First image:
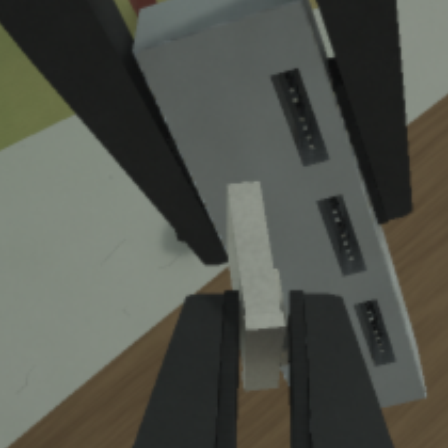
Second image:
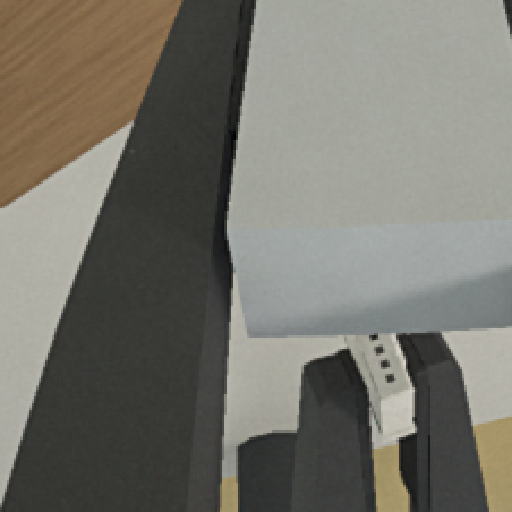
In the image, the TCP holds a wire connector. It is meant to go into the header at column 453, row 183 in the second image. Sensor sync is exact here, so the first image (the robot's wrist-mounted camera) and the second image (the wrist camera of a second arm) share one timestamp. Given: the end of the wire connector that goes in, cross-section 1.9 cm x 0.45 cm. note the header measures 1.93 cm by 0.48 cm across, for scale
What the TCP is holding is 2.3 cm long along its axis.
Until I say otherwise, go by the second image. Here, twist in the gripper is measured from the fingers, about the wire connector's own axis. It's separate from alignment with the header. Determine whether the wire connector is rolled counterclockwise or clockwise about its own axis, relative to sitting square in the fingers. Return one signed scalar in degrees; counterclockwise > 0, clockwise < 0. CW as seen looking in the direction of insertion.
-2
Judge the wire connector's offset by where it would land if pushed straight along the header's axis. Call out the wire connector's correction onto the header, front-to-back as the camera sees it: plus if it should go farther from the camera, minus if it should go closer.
+1.8 mm
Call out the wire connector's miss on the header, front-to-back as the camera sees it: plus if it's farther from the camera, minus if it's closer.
-1.8 mm
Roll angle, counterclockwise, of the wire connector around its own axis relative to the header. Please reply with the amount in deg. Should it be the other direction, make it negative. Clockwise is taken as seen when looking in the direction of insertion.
-18
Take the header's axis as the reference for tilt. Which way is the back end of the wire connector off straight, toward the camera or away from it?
Away from the camera, by 20°.
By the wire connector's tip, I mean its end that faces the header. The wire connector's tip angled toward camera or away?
toward
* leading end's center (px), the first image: (242,218)
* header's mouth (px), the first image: (300,119)
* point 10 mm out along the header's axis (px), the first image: (305,152)
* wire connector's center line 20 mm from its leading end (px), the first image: (260,339)
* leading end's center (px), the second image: (371,329)
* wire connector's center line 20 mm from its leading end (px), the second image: (375,370)
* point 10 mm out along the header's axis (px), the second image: (452,242)
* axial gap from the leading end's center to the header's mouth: 0.0244 m
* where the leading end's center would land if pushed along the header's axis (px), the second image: (362,196)
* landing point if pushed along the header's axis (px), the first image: (240,128)
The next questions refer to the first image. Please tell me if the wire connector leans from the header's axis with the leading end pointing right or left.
left
